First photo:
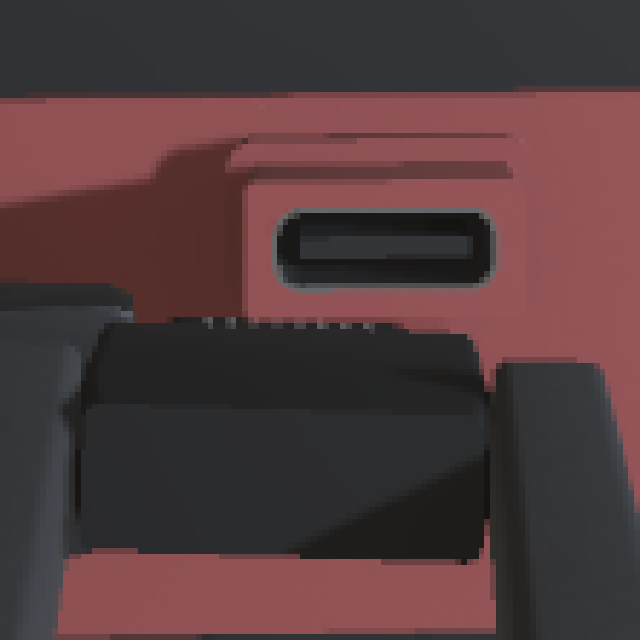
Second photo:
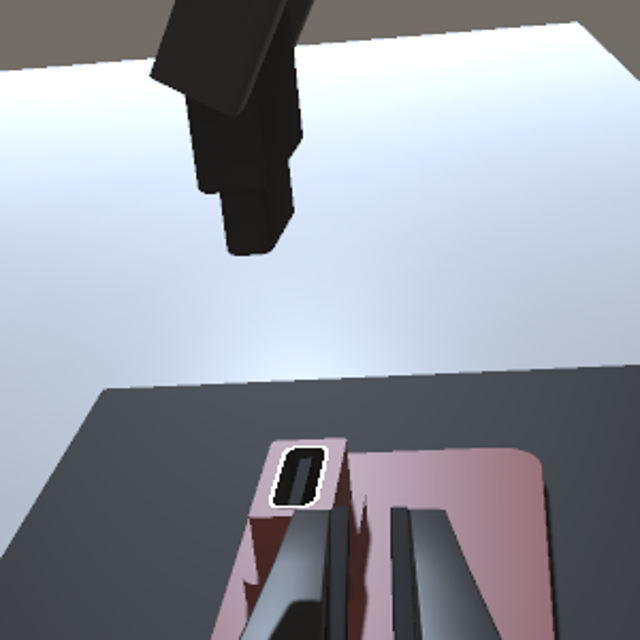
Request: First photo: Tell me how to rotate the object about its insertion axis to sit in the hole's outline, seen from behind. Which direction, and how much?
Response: Counterclockwise, 2.6 degrees

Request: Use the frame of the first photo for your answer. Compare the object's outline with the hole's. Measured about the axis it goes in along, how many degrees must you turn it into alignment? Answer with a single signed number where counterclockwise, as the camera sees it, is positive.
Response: +2.6 degrees

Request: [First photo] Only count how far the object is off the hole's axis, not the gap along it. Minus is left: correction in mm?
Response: 8 mm
